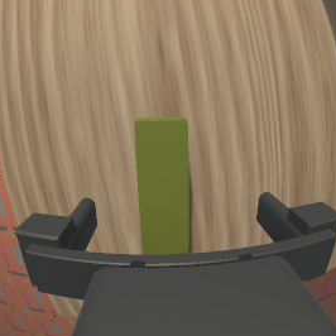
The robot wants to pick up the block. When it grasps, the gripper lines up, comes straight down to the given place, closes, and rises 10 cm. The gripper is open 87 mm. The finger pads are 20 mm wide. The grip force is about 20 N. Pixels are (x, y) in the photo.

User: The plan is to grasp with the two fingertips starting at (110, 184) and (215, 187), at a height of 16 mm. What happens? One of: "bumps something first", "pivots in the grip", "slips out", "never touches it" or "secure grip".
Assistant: secure grip
